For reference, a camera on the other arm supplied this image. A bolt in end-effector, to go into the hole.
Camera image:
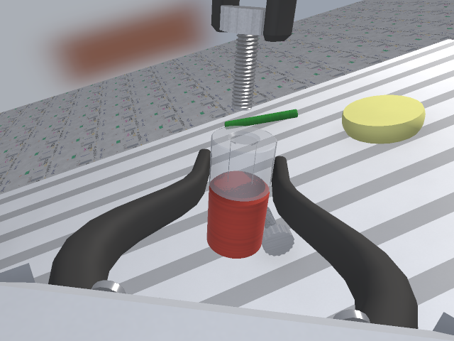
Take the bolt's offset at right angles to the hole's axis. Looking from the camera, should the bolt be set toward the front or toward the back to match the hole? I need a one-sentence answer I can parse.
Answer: It should be set toward the front.
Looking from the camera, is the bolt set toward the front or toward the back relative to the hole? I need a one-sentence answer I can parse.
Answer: It is set toward the back.
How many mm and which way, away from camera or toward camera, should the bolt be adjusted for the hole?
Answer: 9.9 mm toward the camera.
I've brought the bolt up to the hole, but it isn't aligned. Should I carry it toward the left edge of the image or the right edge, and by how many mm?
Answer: The right edge, 2.0 mm
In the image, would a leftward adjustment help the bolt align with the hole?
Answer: No
